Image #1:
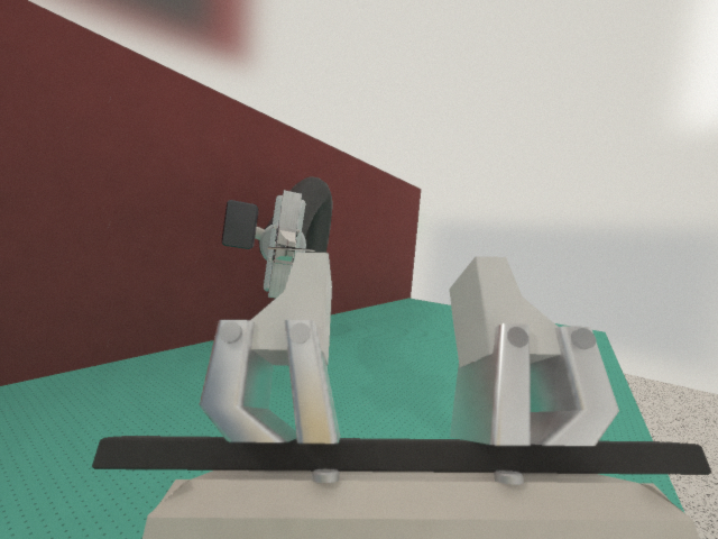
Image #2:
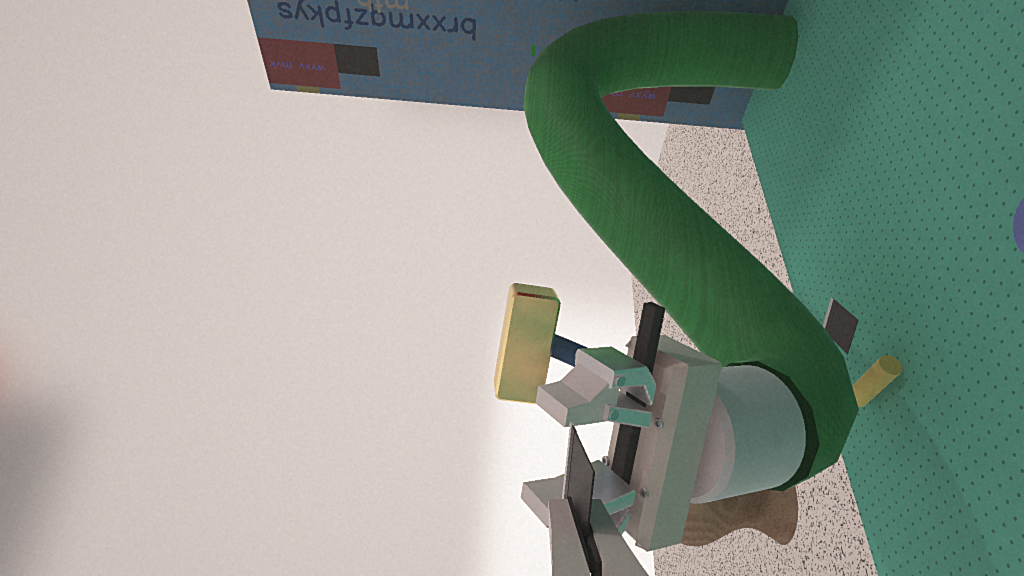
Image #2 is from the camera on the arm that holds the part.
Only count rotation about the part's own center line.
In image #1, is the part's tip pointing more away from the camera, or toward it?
Toward
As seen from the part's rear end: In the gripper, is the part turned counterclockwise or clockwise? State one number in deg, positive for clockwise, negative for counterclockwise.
6
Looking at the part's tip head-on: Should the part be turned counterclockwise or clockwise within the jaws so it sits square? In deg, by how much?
Clockwise, 6 degrees
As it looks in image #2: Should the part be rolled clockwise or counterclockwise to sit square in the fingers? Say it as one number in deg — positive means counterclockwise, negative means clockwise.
6
